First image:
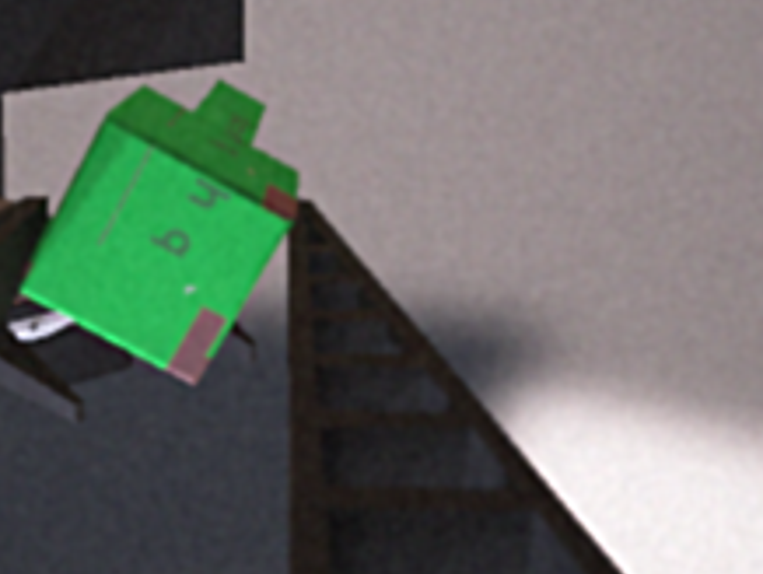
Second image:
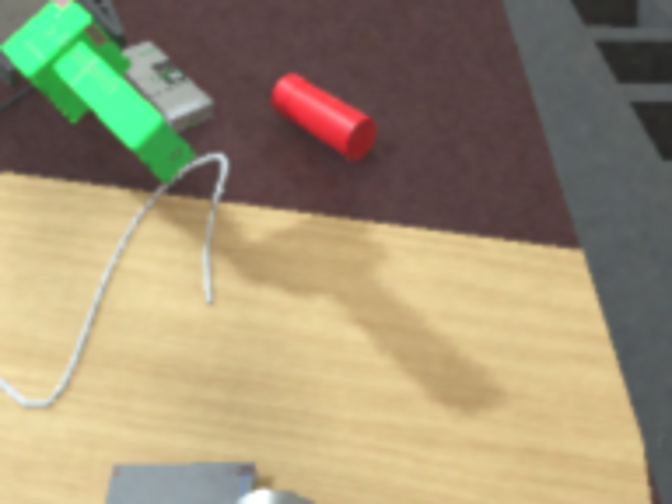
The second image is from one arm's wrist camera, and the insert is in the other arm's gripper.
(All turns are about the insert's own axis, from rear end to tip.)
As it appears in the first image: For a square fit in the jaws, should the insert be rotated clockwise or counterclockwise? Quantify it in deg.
Counterclockwise, 29°

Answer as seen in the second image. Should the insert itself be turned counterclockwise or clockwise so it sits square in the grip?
Clockwise

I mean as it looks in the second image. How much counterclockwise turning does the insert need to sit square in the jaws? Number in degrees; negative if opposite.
-29
